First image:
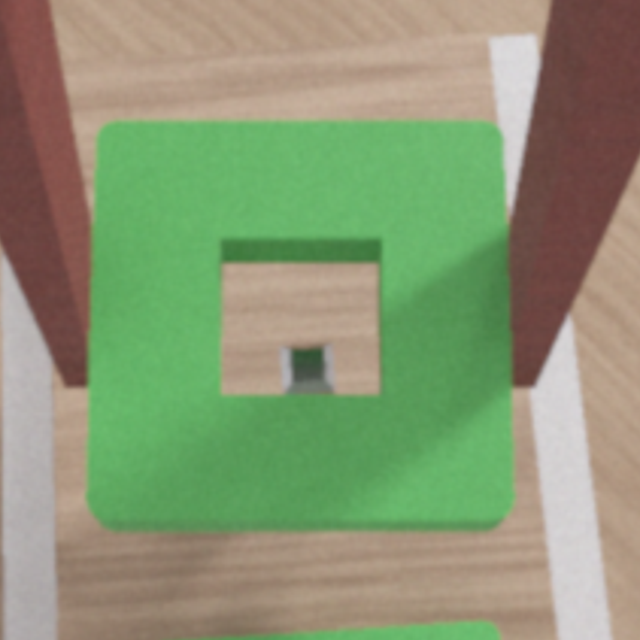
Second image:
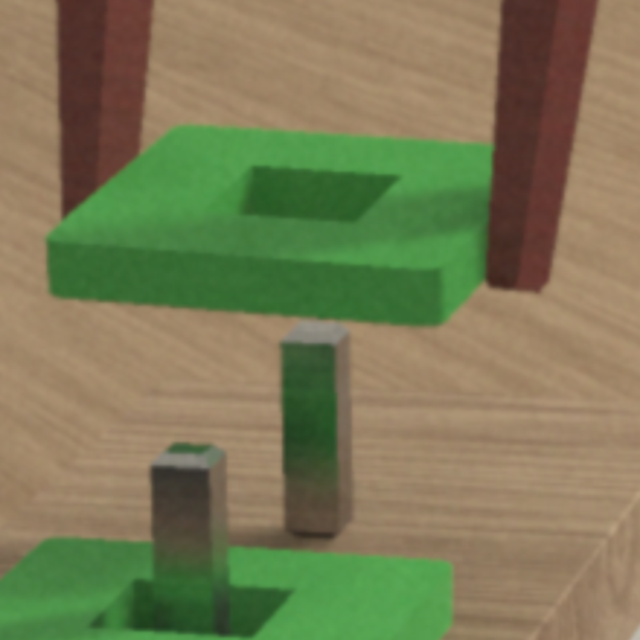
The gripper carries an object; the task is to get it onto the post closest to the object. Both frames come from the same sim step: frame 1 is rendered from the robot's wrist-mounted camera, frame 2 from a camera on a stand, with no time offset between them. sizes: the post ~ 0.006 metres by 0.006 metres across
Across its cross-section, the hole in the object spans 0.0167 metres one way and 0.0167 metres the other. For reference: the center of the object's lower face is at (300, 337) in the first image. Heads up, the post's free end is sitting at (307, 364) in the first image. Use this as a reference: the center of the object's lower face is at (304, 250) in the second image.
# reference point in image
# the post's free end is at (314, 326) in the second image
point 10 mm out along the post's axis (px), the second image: (312, 234)
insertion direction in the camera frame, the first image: [0.01, 0.23, 0.97]
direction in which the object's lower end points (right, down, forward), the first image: [0.00, 0.15, 0.99]

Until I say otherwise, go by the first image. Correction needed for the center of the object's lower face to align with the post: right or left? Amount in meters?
right, 0.0008 m

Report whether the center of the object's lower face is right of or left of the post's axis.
left

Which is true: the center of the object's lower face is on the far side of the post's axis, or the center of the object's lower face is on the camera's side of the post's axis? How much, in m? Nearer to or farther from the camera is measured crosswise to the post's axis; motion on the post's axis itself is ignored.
camera's side, 0.0005 m

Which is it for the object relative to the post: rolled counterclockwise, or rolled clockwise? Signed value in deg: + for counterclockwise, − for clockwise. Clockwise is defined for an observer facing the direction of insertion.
-4

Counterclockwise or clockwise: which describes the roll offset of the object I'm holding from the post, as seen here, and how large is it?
Clockwise, 4°.
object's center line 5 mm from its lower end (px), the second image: (303, 205)
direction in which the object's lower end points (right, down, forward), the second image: [0.06, 0.96, 0.26]
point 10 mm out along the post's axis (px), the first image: (307, 325)
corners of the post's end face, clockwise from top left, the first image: (289, 349), (324, 347), (326, 379), (291, 382)
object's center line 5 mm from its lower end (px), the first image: (300, 319)
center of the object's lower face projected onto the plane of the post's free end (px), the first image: (301, 369)

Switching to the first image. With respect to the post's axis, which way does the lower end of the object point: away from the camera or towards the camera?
away

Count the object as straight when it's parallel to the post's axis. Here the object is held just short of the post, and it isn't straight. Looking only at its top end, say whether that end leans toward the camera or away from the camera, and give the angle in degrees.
Toward the camera, 4°
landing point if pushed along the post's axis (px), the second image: (306, 327)

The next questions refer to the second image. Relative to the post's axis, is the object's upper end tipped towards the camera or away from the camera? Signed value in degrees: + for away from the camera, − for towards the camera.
-4

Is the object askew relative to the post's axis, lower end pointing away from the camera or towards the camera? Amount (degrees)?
away, 4°
